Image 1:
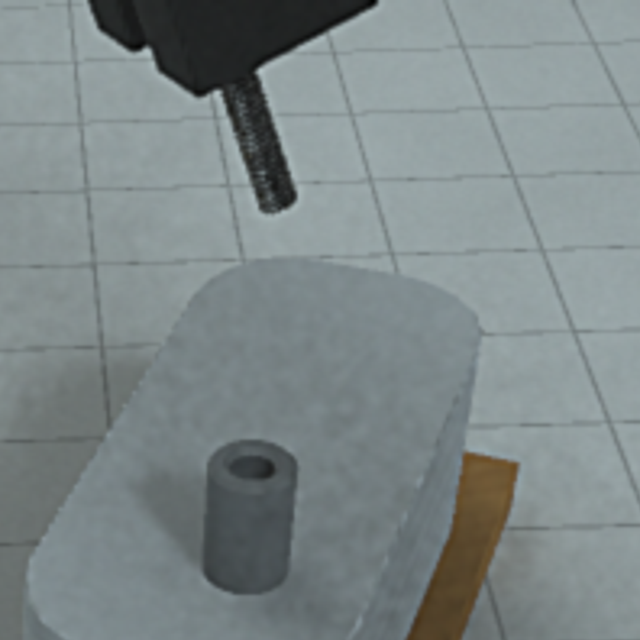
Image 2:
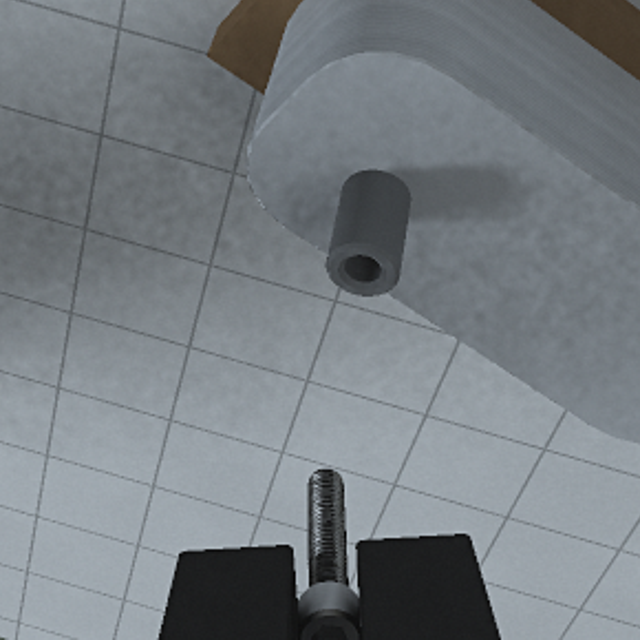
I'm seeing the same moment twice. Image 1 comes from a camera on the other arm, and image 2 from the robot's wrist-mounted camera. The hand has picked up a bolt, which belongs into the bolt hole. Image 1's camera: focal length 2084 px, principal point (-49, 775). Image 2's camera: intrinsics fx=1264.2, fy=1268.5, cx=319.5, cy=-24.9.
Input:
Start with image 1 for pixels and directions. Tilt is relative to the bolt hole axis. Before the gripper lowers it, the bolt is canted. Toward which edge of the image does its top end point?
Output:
Left
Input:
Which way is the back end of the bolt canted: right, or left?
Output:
It's canted left.
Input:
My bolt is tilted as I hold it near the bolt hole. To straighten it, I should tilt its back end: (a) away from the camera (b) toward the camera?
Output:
b
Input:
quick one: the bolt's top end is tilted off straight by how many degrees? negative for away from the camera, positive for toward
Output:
-2°
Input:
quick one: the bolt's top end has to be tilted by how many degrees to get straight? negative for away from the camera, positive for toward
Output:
+2°
